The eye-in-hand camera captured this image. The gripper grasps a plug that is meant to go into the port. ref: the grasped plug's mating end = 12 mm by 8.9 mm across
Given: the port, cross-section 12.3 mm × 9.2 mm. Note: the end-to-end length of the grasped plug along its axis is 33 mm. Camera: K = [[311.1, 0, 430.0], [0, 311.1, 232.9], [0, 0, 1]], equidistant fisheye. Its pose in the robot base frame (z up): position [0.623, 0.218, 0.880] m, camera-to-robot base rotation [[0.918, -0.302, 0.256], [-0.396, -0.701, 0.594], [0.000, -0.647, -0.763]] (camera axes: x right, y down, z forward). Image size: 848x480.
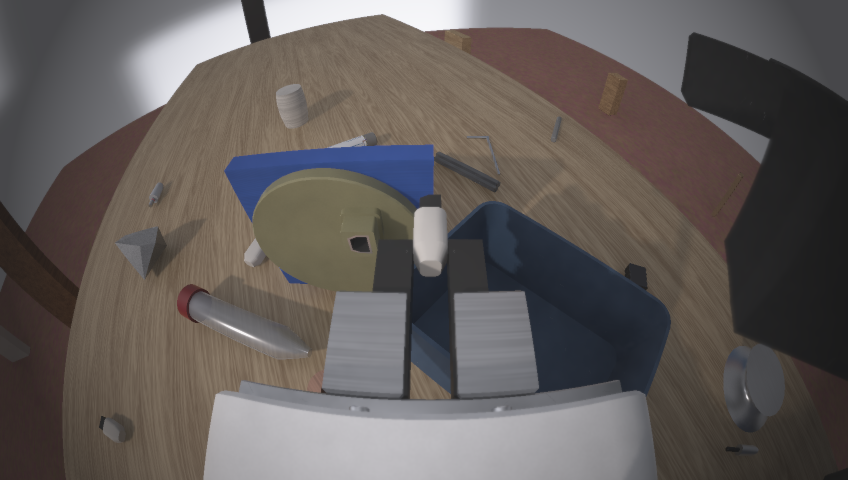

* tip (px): (430, 204)
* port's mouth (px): (359, 244)
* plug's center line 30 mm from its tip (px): (430, 261)
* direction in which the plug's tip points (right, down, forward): [0.00, -0.76, 0.65]
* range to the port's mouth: 16.2 cm
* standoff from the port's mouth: 1.9 mm
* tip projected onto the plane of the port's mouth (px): (430, 201)
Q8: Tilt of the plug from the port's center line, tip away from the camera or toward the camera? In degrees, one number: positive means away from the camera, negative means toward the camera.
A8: 0.0
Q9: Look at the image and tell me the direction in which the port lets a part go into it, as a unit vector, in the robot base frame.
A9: [0.39, 0.92, 0.00]
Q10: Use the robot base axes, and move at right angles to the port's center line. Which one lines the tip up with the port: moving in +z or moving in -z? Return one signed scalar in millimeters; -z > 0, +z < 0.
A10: 30.4
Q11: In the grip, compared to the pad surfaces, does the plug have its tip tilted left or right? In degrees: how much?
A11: left, 0.1°
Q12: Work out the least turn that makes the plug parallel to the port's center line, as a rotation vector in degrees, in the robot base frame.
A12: [0, 0, 0]
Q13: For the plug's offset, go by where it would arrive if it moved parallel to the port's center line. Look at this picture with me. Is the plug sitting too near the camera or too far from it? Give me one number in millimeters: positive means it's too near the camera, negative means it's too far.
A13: +36.0 mm
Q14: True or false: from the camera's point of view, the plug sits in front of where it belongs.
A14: True
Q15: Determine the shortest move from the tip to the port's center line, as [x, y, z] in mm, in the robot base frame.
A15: [-33.6, 14.4, -30.4]
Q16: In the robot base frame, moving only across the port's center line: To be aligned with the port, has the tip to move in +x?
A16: no
